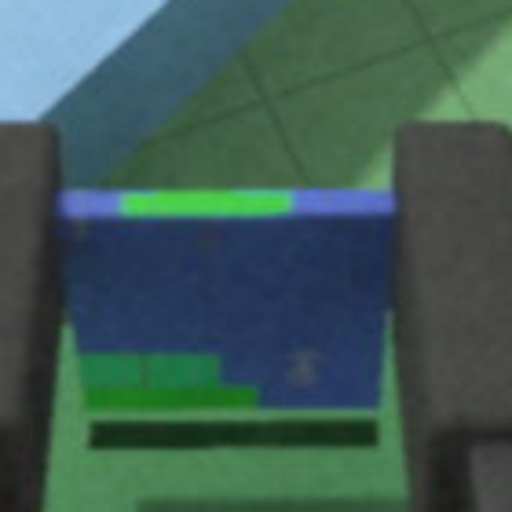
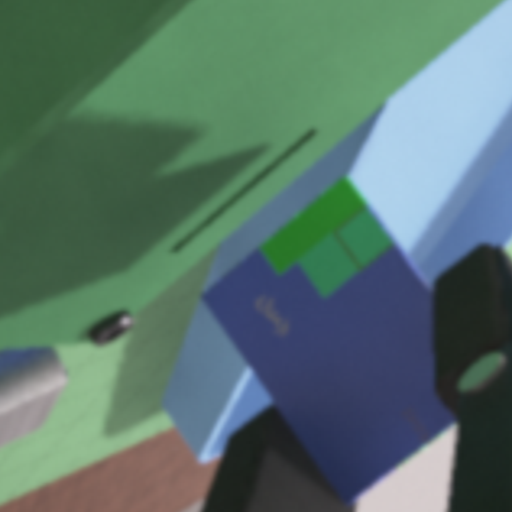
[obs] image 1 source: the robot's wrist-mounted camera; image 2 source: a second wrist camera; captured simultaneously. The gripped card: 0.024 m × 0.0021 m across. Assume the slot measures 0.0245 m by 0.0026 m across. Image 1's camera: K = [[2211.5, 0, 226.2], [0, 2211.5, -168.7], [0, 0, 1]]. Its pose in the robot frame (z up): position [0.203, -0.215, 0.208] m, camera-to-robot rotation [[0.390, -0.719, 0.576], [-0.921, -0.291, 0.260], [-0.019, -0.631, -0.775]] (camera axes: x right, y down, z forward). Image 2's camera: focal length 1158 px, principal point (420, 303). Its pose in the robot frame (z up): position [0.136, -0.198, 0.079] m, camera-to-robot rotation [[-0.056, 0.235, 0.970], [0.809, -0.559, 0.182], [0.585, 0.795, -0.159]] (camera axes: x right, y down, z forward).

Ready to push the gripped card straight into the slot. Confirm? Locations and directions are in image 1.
Yes. It's lined up and straight, so guide it straight in.
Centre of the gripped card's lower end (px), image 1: (232, 399)
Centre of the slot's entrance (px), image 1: (234, 434)
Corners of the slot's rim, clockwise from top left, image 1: (89, 421), (378, 418), (380, 447), (88, 449)
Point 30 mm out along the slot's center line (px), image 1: (227, 263)
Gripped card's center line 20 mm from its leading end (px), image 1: (228, 283)
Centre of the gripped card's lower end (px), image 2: (273, 236)
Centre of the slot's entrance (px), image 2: (242, 192)
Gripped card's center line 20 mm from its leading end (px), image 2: (367, 366)
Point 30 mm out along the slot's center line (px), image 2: (381, 386)
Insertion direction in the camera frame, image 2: [-0.59, -0.80, 0.16]
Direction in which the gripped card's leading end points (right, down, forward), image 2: [-0.59, -0.80, 0.16]
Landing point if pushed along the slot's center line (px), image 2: (241, 192)
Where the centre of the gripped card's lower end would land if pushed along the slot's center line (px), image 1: (234, 434)
